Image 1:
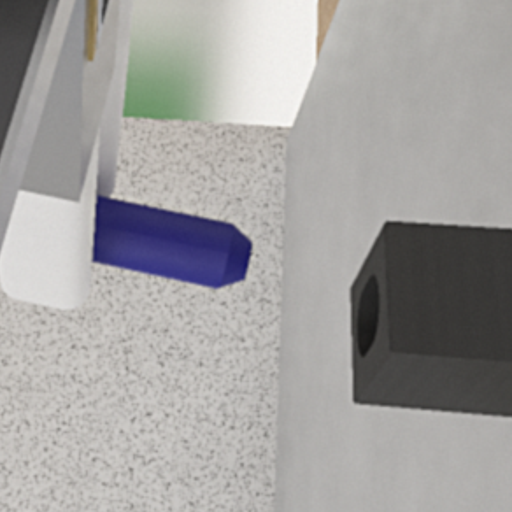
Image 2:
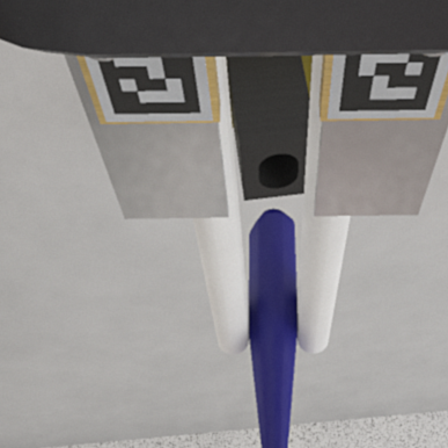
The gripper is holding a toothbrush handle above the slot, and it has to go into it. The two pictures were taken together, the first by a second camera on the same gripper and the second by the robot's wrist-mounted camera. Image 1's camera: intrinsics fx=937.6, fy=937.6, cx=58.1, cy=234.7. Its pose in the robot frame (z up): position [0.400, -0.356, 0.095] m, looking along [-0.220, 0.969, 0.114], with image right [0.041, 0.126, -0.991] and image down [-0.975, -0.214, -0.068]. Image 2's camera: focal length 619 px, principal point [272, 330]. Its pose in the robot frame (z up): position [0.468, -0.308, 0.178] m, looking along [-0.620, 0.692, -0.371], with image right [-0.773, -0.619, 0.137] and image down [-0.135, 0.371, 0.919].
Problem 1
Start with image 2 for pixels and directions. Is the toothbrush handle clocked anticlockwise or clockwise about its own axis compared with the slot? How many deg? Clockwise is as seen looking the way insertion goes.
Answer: 21° clockwise

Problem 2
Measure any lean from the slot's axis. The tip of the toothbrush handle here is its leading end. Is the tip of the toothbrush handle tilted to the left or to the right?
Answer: The tip is tilted to the right.

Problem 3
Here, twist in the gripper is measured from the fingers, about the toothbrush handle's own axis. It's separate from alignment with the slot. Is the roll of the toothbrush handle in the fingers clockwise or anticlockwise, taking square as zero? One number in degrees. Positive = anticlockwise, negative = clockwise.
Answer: -21

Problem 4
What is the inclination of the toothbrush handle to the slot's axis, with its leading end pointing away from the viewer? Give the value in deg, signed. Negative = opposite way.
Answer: 5

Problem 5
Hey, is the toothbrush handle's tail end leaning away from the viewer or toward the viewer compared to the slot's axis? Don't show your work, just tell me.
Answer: toward

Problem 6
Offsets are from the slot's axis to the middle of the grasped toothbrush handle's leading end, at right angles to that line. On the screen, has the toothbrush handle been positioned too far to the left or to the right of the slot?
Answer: It has been positioned too far to the left.

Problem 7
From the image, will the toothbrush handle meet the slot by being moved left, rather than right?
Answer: No

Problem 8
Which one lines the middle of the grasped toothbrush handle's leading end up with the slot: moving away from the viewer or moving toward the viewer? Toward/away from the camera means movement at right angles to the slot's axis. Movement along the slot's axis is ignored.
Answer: away

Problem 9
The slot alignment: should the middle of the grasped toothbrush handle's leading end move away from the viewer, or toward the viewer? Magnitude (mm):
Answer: 8.4 mm away
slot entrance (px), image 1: [367, 316]
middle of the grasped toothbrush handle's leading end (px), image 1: [247, 261]
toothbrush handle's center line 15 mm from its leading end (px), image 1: [161, 243]
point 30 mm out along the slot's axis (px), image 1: [194, 303]
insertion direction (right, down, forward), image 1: [0.99, 0.07, -0.11]
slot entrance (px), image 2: [278, 171]
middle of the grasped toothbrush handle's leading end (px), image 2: [271, 218]
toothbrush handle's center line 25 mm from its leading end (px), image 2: [272, 294]
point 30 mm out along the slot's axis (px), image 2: [292, 254]
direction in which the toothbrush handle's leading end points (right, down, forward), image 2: [-0.01, -0.90, 0.43]
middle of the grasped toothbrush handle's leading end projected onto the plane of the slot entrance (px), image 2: [261, 157]
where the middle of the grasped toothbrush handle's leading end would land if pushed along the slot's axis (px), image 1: [376, 270]

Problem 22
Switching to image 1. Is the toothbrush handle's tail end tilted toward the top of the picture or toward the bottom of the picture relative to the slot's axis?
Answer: up

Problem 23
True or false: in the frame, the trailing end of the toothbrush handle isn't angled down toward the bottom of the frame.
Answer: True
